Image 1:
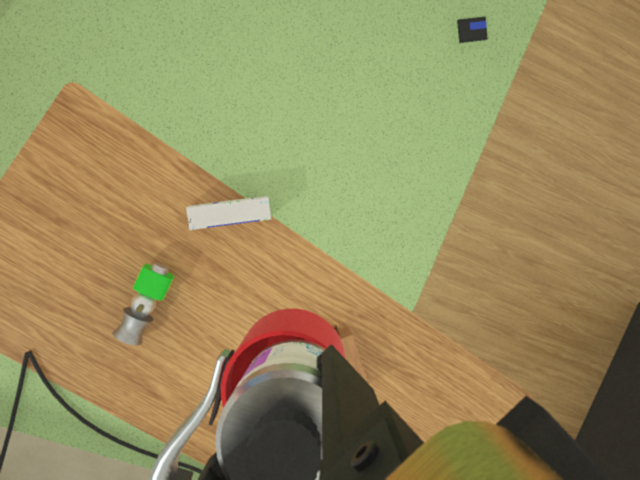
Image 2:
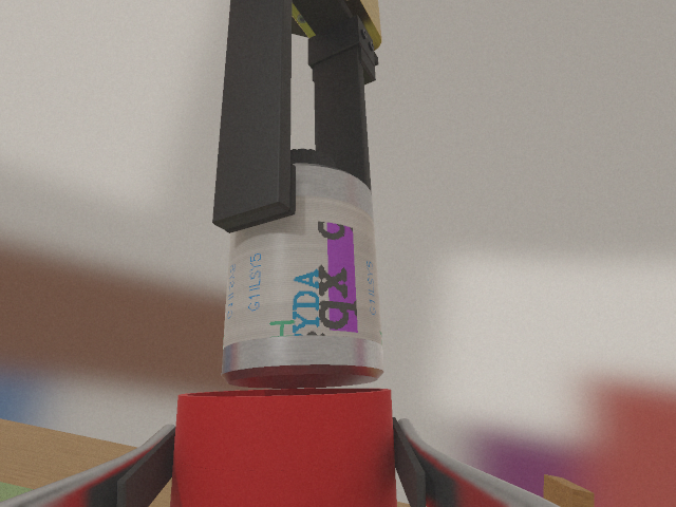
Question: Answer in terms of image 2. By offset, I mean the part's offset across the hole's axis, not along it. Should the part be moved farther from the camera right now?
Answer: No

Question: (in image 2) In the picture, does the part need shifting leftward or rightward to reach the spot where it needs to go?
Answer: It needs shifting leftward.

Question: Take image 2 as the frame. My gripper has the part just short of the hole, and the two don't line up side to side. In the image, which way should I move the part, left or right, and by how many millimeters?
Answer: Left, 4.7 mm

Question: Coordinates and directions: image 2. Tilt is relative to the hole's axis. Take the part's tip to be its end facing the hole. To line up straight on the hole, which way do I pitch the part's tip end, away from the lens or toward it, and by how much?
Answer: Away from the lens, 5.9°

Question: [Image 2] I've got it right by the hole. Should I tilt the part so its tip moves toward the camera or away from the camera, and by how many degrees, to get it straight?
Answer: Tip away from the camera, 5.9°
